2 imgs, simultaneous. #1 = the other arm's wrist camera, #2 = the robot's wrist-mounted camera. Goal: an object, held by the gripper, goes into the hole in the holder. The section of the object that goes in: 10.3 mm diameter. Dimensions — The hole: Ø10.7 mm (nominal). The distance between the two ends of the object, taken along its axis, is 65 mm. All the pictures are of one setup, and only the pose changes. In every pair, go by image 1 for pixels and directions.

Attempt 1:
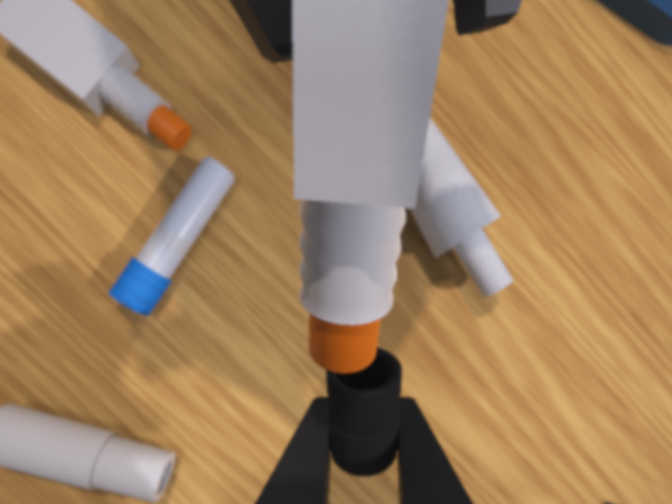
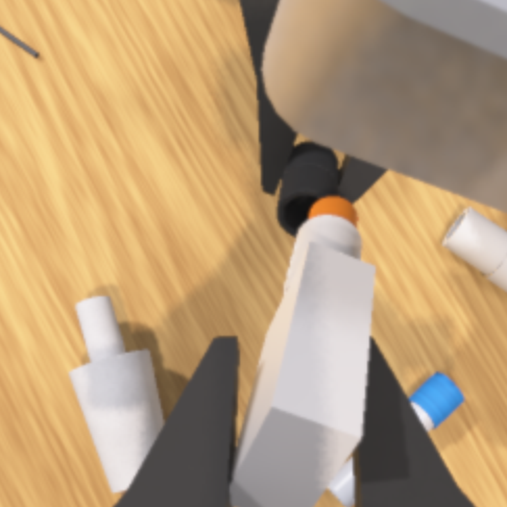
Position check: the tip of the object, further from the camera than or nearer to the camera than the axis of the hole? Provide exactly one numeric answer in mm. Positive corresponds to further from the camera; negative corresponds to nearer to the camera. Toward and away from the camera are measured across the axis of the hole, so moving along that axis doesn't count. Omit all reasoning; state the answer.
-9.7

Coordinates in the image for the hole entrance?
[363, 367]

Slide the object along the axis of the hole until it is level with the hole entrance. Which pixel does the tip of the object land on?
[344, 405]

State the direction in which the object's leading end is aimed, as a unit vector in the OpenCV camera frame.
[-0.09, 0.75, 0.66]

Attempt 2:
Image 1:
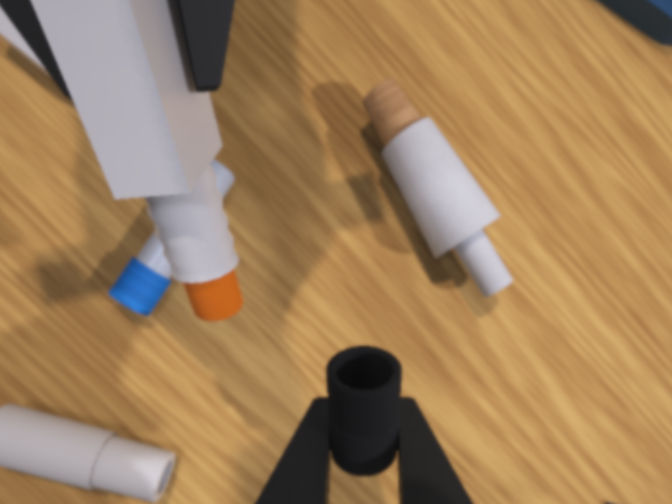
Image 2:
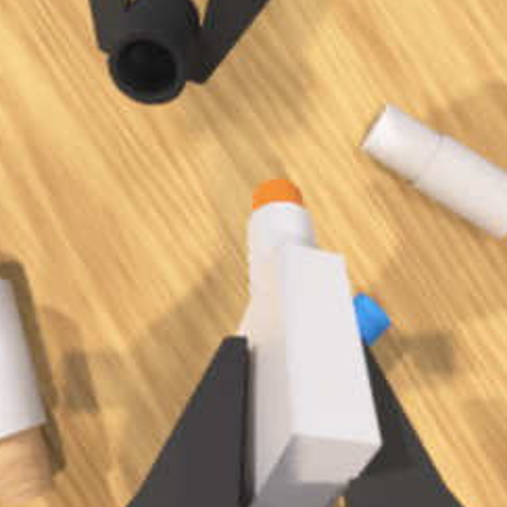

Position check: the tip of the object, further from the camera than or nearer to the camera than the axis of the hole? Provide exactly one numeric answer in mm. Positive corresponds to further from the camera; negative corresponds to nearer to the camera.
22.8

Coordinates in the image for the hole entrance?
[363, 367]

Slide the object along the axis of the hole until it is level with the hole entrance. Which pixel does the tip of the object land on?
[220, 314]

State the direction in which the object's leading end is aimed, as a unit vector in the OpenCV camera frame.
[0.08, 0.76, 0.65]
